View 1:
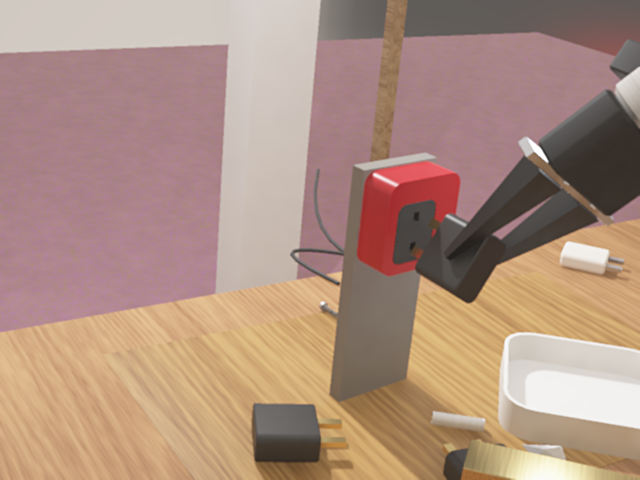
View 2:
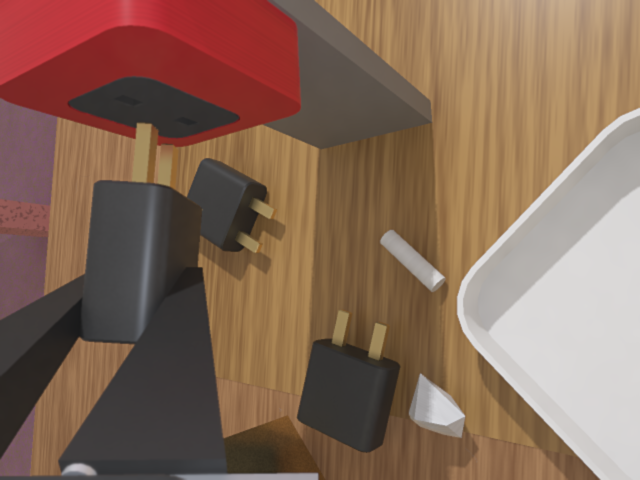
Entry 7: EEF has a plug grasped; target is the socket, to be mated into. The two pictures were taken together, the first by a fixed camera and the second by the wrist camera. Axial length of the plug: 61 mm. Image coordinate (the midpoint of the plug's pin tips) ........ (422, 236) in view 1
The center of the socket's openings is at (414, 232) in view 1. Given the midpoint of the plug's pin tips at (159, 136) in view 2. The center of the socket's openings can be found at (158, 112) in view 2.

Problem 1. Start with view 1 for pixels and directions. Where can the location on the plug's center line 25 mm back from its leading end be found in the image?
(445, 249)
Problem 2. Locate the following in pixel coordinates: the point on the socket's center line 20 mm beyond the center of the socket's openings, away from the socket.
(435, 242)
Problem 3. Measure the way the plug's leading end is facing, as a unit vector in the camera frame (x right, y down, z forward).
[-0.52, -0.34, 0.78]
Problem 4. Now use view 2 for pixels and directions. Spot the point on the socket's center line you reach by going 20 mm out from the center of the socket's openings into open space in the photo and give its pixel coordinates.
(159, 175)
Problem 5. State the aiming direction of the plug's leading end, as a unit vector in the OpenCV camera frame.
[0.06, -1.00, 0.08]
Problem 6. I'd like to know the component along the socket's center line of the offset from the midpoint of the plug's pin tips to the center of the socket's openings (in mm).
8
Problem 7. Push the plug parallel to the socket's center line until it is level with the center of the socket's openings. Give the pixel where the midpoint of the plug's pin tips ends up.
(159, 112)
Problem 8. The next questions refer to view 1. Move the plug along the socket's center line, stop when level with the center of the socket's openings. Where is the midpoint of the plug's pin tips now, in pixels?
(414, 232)
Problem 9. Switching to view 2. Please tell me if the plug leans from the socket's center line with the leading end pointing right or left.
Right
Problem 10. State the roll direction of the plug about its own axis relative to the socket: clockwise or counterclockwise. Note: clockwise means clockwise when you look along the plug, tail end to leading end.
Clockwise
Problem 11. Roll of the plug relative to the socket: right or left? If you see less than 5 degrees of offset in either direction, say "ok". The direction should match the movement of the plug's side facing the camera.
Right
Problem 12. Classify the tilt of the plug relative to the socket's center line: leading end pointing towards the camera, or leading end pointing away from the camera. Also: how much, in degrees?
4.1 degrees towards
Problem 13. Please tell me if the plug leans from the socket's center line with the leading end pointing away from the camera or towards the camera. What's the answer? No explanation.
Towards
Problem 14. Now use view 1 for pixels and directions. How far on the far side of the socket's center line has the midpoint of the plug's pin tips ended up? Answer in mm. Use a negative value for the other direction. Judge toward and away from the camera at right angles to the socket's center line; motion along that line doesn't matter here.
0
